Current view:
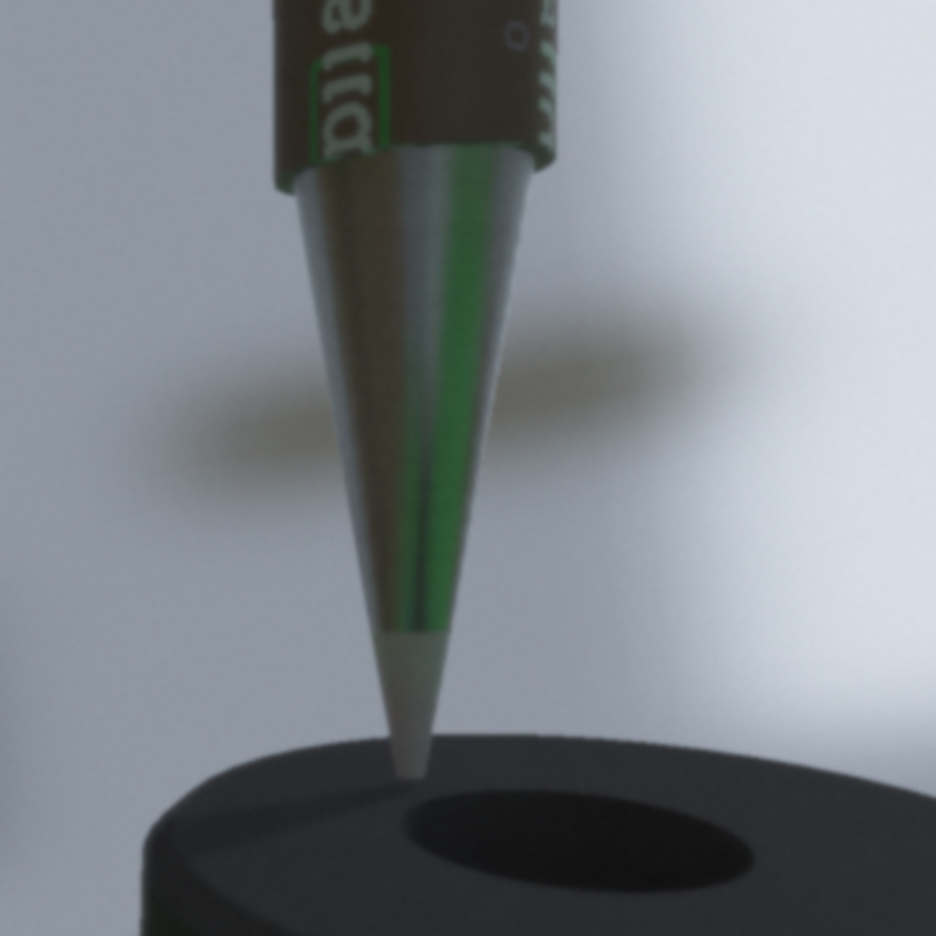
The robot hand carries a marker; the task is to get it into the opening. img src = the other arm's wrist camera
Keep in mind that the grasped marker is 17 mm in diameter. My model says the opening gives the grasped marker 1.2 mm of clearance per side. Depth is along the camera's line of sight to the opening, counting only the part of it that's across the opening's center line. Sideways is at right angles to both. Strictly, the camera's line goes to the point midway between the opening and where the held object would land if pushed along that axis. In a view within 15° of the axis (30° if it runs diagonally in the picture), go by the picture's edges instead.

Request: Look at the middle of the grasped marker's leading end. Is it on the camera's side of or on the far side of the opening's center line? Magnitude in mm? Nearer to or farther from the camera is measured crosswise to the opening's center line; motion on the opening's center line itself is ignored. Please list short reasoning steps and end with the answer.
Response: Leading end at (410, 776), opening at (571, 836)
Gap along the axis ≈ 0.7 mm
Pushed straight in, it lands at (409, 786)
Its miss has a component of 35.2 px away from the camera
Scale that way ≈ 4.53 px/mm
Offset = 35.2 / 4.53 = 7.8 mm
Answer: far side, 7.8 mm
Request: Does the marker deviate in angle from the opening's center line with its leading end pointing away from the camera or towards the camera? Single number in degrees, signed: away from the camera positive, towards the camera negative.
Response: -7
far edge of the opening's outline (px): (567, 791)
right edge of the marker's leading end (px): (423, 776)
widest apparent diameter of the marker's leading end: 27 px
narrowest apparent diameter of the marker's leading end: 4 px
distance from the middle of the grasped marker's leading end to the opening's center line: 12.5 mm
